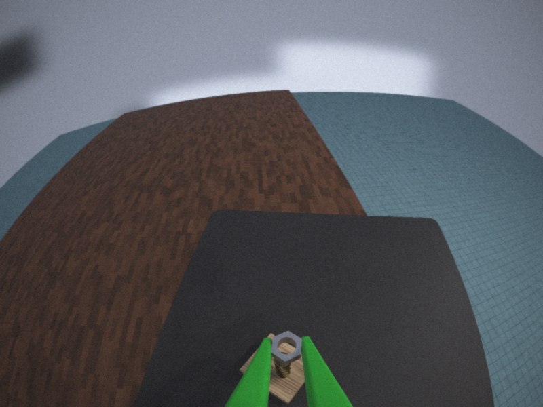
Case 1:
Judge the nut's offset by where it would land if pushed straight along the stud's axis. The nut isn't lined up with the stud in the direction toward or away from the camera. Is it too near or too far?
Too far
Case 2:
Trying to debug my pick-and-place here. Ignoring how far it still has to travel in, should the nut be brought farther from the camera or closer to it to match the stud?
Closer
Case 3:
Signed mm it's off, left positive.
-3.3 mm
